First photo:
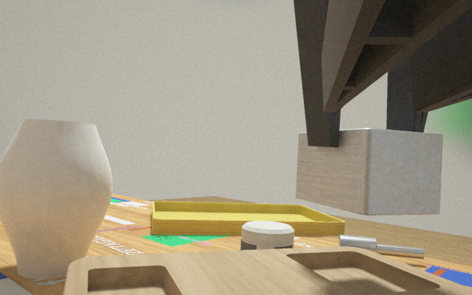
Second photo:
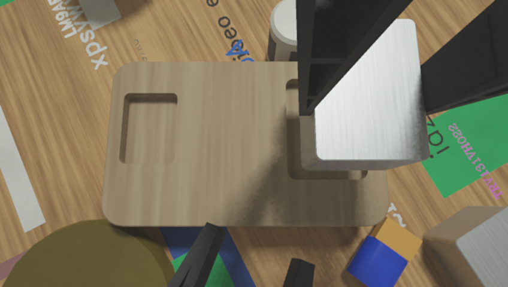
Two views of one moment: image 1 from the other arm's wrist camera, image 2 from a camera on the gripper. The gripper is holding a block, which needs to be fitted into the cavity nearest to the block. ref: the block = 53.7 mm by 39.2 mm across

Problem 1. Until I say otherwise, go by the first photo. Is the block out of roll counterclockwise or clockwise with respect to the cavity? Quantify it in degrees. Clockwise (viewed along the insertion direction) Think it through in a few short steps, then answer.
Across its leading end, its midline runs from (324, 205) to (393, 205)
Matched to the cavity, that would run from (324, 205) to (393, 205)
So it's rolled about 0°
Answer: 0°

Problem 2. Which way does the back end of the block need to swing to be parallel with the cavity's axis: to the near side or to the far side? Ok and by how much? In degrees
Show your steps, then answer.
If it were straight, the block would be seen about 84° from end-on
It's seen about 84° from end-on
Its back end leans 84 - 84 = 0°
Answer: 0°
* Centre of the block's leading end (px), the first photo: (360, 205)
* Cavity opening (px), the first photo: (355, 268)
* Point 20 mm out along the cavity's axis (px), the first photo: (357, 224)
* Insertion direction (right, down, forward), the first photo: [-0.05, 1.00, -0.02]
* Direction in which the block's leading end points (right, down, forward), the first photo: [-0.05, 1.00, -0.02]
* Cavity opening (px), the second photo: (325, 127)
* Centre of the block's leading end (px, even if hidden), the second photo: (341, 112)
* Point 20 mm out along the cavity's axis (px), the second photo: (335, 117)
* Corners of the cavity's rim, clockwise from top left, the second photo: (285, 78), (361, 78), (368, 179), (287, 179)
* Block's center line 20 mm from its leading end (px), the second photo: (356, 98)
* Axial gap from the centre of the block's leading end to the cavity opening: 28.8 mm
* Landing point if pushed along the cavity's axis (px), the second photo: (327, 127)
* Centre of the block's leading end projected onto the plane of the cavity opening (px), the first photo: (357, 268)
